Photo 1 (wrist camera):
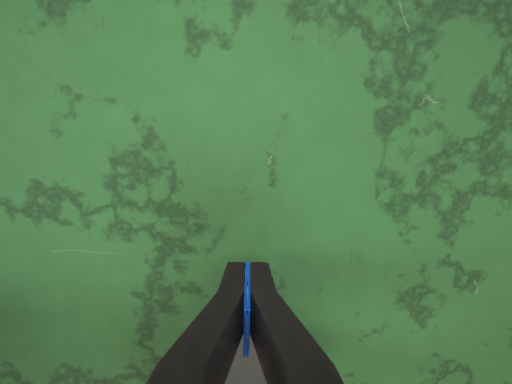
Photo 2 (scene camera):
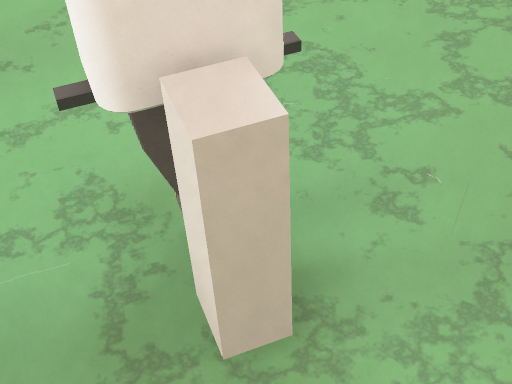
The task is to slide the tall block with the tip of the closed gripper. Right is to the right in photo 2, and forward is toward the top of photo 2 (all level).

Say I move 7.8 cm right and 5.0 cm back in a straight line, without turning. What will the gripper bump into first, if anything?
The tall block
